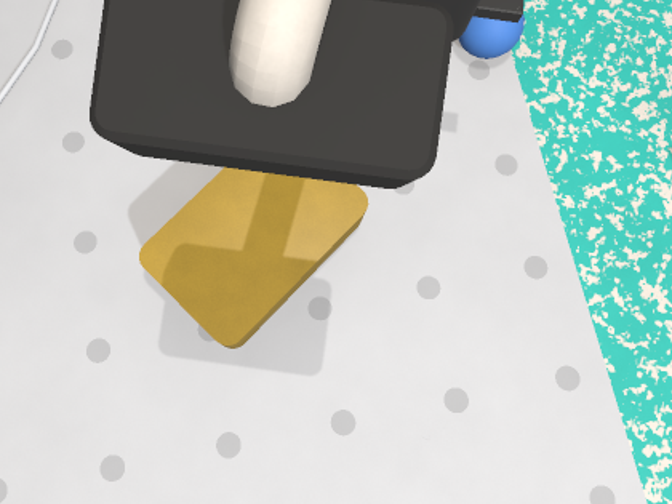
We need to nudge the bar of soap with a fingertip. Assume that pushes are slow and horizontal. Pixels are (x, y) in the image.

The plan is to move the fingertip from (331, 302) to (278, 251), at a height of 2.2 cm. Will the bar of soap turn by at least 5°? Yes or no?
No
